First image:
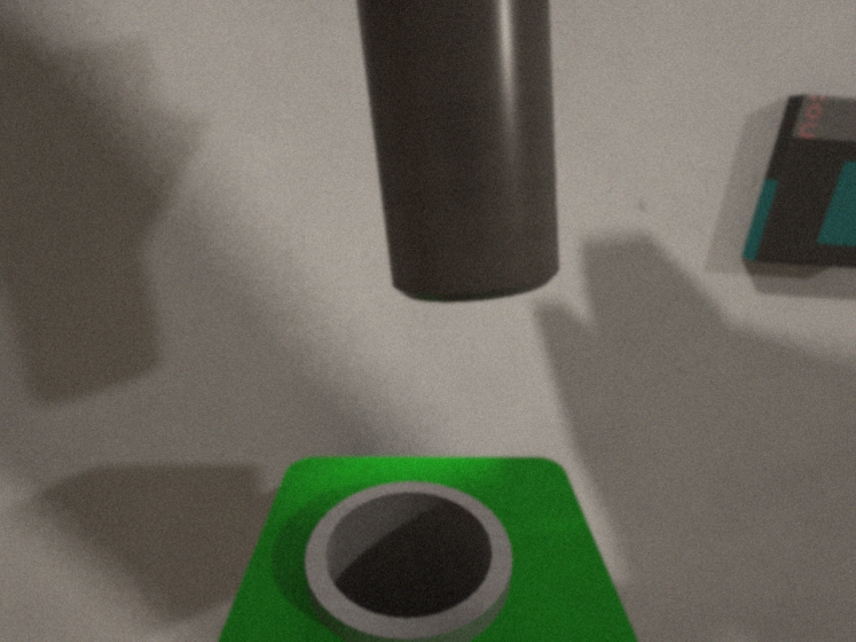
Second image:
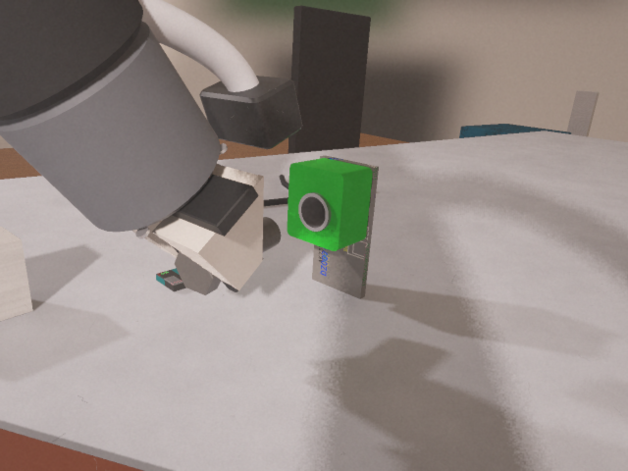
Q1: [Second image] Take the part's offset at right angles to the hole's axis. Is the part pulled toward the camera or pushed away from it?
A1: pushed
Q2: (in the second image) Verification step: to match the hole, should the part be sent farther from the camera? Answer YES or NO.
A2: NO
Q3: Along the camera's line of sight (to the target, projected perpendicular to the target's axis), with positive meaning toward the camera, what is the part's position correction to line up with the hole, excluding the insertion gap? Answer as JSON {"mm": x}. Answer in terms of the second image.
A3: {"mm": 9.1}
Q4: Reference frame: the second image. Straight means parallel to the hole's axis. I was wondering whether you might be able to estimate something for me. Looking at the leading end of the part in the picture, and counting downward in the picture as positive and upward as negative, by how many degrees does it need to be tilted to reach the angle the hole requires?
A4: +7°
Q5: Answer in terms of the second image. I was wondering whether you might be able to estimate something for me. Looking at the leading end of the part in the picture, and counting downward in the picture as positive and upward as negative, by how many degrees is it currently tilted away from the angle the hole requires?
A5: -7°
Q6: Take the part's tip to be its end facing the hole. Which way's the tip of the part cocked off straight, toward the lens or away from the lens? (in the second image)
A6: Away
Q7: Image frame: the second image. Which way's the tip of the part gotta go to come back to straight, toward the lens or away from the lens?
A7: Toward
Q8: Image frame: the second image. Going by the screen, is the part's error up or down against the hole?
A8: The error is down on the screen.
